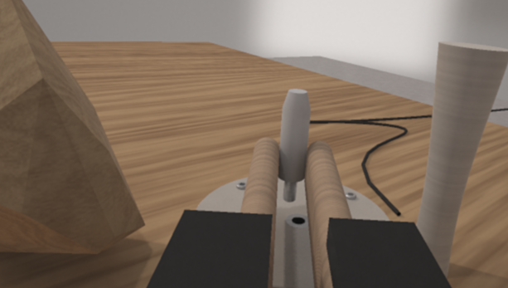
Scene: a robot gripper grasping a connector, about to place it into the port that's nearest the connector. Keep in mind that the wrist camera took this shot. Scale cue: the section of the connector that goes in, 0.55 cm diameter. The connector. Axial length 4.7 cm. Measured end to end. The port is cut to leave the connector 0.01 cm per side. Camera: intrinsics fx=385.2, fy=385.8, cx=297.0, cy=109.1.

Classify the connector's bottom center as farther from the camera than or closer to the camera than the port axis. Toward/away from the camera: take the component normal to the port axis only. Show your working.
Bottom at (289, 200), port at (298, 220)
Gap along the axis ≈ 7.0 mm
Pushed straight in, it lands at (287, 214)
Its miss has a component of 4.6 px farther from the camera
Scale that way ≈ 1.29 px/mm
Offset = 4.6 / 1.29 = 3.6 mm
Final answer: Farther

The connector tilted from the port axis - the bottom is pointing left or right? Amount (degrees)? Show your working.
Bottom at (289, 200)
30 mm back along its center line: (294, 132)
If it were straight, that would be at (295, 132)
The difference has a component of 1.0 px left
At about 2.51 px/mm, that's 1.0 / 2.51 = 0.4 mm
Its top leans asin(0.4 / 30) = 1° that way, so its bottom points right
Final answer: 1° right

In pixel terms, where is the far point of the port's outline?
(298, 217)

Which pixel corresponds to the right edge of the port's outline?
(305, 221)

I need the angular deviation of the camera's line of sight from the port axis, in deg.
58

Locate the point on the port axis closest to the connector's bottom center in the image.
(300, 205)

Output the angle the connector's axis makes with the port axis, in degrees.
1

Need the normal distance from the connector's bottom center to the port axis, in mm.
5.9
